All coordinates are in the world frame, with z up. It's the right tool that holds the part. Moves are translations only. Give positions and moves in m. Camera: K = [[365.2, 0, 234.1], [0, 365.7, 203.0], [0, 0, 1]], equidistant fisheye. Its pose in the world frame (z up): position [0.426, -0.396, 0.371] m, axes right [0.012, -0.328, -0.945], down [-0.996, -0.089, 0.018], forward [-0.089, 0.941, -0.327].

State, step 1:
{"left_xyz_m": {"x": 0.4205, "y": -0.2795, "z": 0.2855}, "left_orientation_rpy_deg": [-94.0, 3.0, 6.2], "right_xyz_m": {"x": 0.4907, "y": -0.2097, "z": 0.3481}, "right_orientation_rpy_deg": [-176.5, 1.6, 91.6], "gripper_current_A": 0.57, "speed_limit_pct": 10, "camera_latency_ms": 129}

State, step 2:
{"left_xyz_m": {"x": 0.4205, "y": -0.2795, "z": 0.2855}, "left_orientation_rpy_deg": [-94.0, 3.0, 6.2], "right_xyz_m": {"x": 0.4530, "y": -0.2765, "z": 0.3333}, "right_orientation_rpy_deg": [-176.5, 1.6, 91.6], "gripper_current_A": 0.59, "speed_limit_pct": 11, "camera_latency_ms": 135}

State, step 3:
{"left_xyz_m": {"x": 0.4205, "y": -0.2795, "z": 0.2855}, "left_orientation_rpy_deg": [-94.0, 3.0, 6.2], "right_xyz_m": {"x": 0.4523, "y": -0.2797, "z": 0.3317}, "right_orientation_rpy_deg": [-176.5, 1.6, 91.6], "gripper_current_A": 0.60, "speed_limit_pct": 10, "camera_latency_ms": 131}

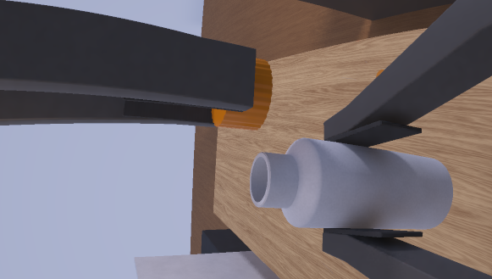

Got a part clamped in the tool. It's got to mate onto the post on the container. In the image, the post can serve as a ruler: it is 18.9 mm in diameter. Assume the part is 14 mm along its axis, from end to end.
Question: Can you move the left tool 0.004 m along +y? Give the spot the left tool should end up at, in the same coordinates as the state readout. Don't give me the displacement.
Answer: {"x": 0.4205, "y": -0.2755, "z": 0.2855}
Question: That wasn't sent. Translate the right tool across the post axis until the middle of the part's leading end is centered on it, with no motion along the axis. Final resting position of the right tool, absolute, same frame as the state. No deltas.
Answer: {"x": 0.4230, "y": -0.2814, "z": 0.3335}
